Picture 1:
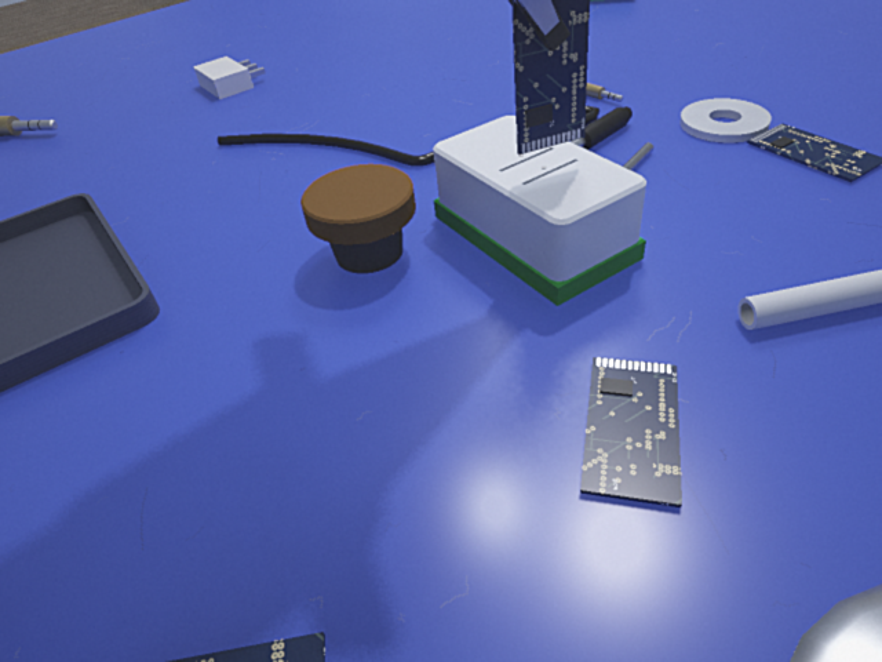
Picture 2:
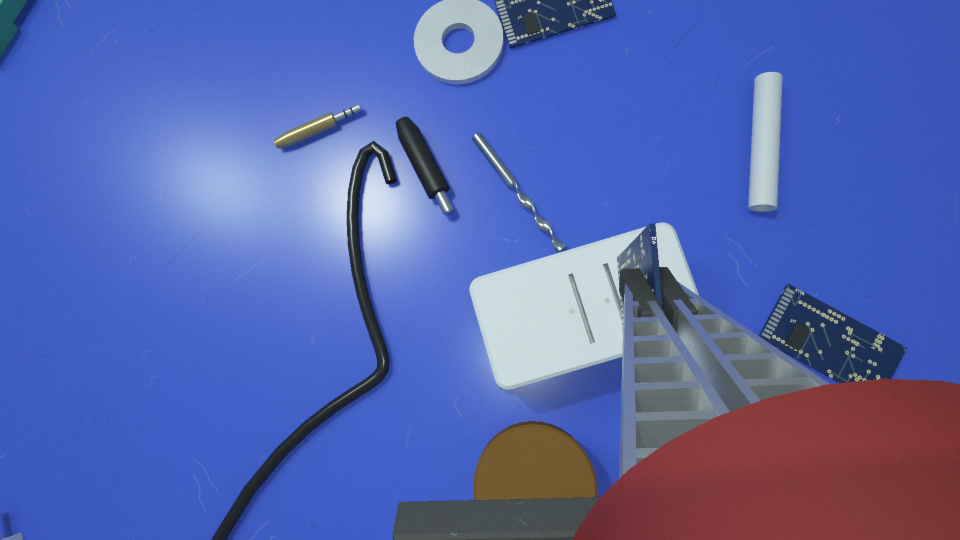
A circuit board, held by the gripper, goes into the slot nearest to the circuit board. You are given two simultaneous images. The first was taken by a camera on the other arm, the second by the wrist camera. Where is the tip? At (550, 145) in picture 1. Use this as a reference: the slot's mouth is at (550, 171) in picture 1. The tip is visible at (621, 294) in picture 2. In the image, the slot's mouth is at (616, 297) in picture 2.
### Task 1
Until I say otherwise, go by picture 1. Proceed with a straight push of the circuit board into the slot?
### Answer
No. Turn the circuit board 14 deg counterclockwise, as seen from its tail end. Then slide it straight in.
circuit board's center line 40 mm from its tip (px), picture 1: (551, 29)
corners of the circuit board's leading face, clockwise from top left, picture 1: (516, 154), (582, 136), (584, 137), (518, 155)
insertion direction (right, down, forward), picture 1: [0.10, 0.74, 0.67]
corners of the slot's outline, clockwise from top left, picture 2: (602, 264), (607, 262), (630, 331), (625, 333)
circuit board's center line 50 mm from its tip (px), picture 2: (654, 275)
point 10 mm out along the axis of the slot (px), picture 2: (621, 294)
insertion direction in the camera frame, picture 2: [0.08, 0.15, 0.99]
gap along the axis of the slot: 10.4 mm
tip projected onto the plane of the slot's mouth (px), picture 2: (616, 297)
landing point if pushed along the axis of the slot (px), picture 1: (550, 171)
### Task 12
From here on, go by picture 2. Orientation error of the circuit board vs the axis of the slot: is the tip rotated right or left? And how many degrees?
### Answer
right, 1 deg
